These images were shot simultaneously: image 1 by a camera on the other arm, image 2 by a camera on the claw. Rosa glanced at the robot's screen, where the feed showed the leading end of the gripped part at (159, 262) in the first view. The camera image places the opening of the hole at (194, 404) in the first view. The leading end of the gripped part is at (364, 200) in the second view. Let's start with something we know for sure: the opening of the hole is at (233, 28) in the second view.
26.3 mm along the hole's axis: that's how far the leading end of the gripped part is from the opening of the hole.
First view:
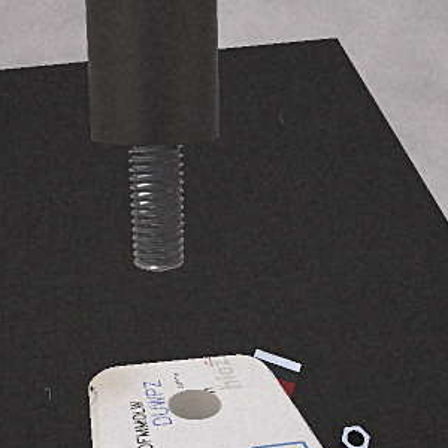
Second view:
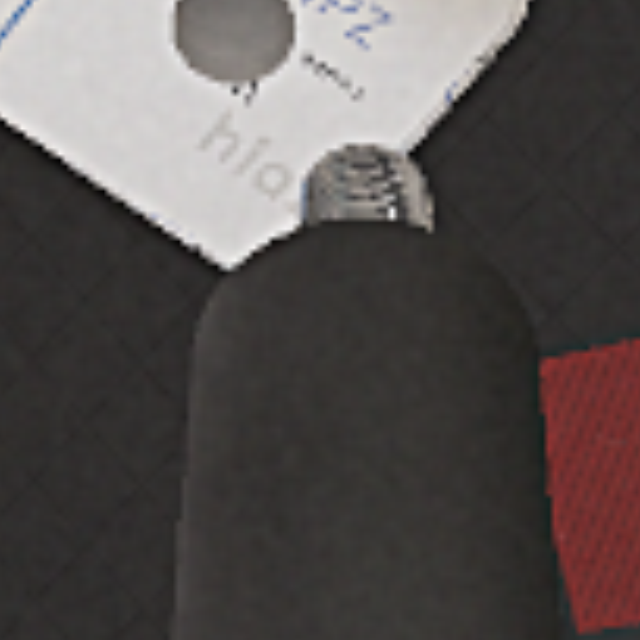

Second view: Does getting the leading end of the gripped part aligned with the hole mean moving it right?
No
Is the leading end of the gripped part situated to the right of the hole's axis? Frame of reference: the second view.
Yes
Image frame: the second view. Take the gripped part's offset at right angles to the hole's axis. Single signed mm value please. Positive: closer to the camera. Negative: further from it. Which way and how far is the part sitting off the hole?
-1.6
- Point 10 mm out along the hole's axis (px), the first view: (194, 359)
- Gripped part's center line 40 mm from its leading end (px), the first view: (152, 33)
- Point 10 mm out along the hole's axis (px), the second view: (227, 78)
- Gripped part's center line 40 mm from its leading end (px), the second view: (365, 521)
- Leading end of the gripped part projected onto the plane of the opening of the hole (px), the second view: (364, 54)
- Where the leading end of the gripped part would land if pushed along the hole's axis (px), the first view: (161, 380)
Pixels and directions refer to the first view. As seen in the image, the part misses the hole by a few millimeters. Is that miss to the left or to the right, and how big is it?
To the left, 6.6 mm
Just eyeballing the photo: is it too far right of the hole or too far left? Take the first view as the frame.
It's too far left.
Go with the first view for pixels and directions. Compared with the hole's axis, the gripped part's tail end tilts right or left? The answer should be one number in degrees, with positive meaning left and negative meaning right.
+0.2
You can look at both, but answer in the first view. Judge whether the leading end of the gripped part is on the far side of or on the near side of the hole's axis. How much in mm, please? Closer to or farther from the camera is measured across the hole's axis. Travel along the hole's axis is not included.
Far side, 9.2 mm
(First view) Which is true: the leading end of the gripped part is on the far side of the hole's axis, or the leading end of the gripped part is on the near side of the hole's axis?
Far side
